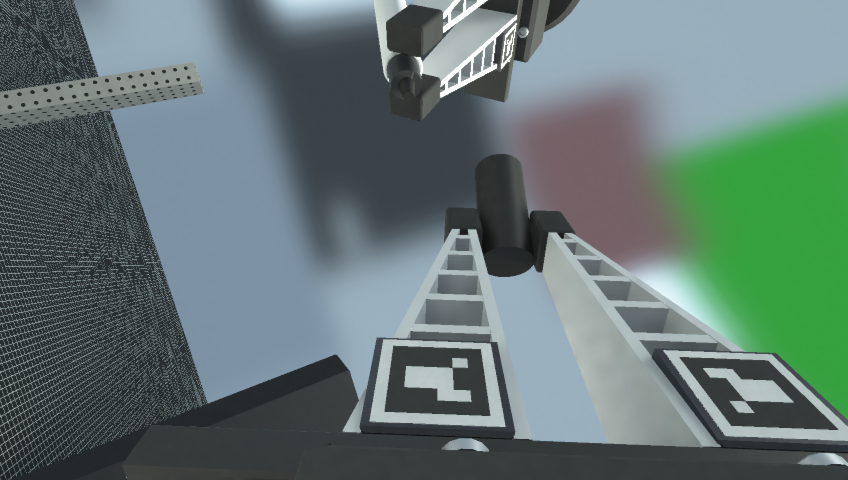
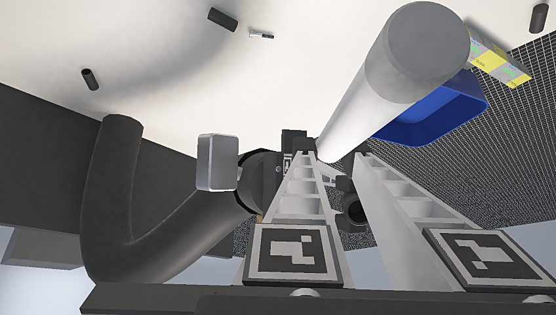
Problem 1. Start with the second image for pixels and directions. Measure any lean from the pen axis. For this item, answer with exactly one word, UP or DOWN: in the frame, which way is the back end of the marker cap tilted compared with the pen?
UP
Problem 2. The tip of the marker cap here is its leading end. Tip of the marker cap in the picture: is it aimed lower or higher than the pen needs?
lower
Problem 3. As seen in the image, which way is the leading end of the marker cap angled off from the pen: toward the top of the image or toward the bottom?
bottom
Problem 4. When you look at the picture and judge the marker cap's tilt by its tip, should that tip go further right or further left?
The tip should go further right.
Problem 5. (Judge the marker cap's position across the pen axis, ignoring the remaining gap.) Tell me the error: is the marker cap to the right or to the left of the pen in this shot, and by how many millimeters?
To the right, 20 millimeters
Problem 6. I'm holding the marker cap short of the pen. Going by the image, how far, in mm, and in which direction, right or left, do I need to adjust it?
20 mm, left
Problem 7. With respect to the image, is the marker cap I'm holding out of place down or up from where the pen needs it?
down
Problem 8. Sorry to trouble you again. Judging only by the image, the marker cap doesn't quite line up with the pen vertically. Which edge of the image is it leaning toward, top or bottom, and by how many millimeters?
Bottom, 27 mm
